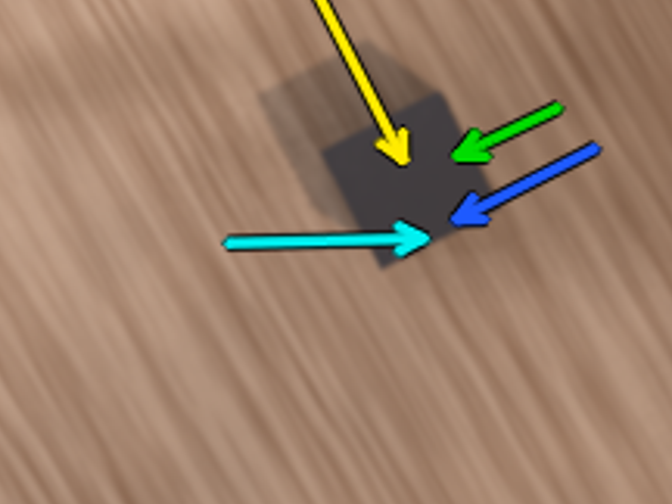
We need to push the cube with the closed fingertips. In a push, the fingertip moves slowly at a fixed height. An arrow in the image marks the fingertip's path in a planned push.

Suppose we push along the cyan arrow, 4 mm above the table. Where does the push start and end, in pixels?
From (229, 243) to (423, 238)

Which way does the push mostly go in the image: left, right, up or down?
right

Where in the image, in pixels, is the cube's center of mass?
(414, 178)

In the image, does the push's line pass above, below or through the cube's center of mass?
Below it

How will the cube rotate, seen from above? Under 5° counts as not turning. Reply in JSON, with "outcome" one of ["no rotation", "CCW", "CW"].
{"outcome": "CCW"}
